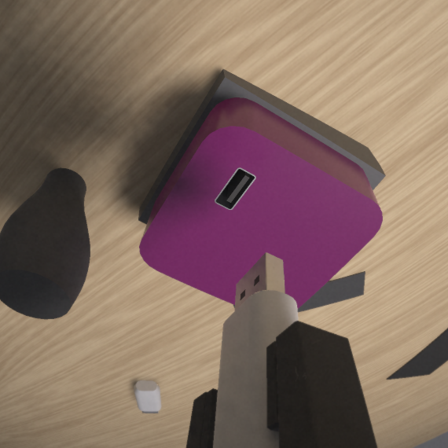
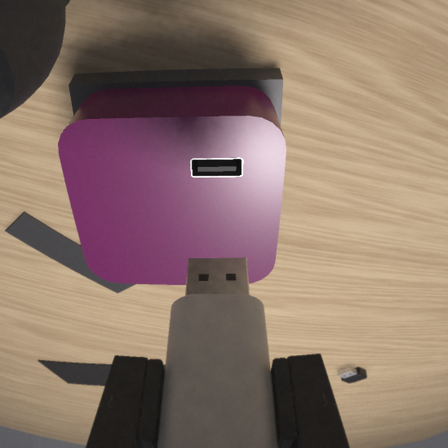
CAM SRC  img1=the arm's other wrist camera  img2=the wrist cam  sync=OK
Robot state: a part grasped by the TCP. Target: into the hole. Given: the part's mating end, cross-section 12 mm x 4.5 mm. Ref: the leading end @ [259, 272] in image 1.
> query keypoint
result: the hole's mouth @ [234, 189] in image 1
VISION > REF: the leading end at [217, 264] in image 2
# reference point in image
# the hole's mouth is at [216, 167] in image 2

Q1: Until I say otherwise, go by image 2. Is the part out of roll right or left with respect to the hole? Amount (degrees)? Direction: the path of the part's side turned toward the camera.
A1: 0.0 degrees
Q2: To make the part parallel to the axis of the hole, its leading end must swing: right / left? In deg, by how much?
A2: 0.0 degrees
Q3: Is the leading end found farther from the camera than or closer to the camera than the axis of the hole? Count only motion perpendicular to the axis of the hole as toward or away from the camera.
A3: farther
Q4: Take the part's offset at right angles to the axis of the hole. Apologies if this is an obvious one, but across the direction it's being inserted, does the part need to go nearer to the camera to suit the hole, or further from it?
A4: nearer
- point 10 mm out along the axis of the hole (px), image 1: [232, 212]
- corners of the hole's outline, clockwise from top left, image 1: [239, 168], [255, 177], [230, 209], [215, 201]
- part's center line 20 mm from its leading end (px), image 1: [258, 349]
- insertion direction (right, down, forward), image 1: [0.03, -0.46, 0.89]
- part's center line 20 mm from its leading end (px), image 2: [217, 344]
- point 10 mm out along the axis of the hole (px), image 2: [217, 190]
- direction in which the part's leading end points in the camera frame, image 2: [0.03, -0.46, 0.89]
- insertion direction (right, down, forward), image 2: [0.03, -0.46, 0.89]
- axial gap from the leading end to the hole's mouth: 26 mm
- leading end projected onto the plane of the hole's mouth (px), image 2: [216, 192]
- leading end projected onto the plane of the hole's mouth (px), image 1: [258, 202]
